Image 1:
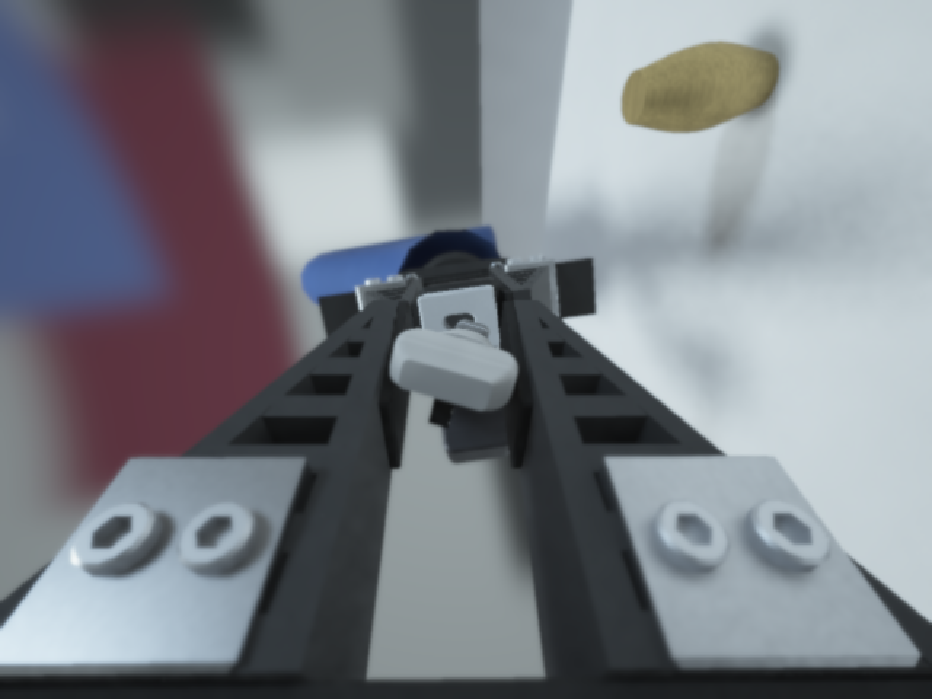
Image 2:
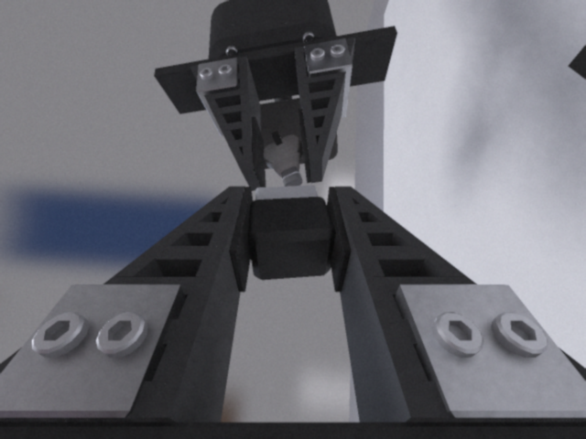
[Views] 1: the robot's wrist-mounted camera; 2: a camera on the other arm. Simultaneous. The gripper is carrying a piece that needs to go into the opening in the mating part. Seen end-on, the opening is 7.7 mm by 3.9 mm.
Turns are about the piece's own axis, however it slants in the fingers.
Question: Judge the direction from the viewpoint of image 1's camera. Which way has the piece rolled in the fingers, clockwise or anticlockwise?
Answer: clockwise
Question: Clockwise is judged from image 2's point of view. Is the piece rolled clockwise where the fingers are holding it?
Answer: no
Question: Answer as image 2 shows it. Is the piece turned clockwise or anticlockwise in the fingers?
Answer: anticlockwise
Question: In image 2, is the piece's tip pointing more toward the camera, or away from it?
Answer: toward
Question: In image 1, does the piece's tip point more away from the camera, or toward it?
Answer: away
